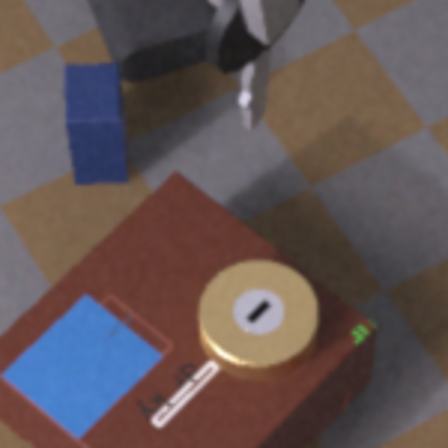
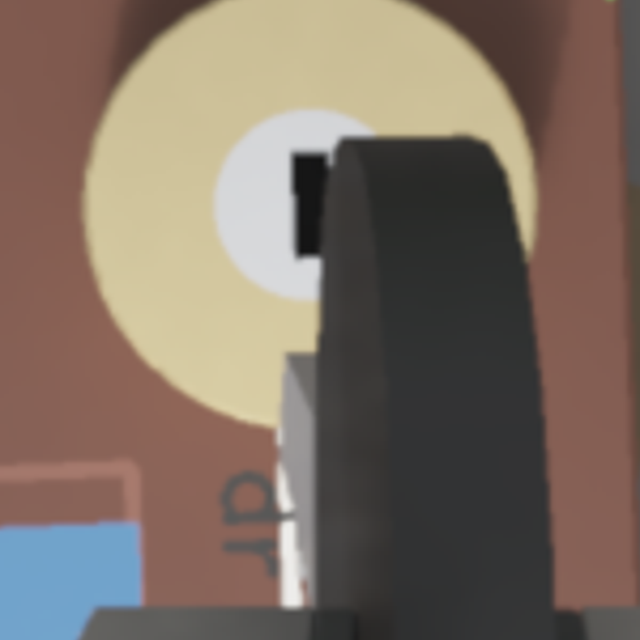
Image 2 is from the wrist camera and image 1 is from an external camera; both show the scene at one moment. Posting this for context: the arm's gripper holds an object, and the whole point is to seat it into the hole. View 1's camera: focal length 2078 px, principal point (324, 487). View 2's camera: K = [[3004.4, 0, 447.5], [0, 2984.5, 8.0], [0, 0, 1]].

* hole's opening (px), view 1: (258, 311)
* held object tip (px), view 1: (250, 124)
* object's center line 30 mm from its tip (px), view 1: (256, 48)
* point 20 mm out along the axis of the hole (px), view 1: (258, 273)
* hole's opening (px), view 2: (311, 204)
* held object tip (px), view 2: (309, 434)
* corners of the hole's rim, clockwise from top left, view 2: (289, 151), (328, 149), (332, 258), (293, 259)
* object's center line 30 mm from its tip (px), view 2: (371, 581)
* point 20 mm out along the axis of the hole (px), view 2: (310, 228)
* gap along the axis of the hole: 89.4 mm
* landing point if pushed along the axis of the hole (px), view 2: (310, 239)
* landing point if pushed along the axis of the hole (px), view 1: (252, 317)
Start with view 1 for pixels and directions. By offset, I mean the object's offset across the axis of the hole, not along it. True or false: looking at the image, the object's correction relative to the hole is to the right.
True
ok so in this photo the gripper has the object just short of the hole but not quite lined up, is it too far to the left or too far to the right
too far to the left
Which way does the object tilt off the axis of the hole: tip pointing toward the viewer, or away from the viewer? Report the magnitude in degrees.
away, 2°
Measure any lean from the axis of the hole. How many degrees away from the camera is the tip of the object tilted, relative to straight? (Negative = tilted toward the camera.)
2°
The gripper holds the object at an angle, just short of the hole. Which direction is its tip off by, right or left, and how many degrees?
Left, 3 degrees
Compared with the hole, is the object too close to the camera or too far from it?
Too close
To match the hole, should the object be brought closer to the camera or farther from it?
Farther
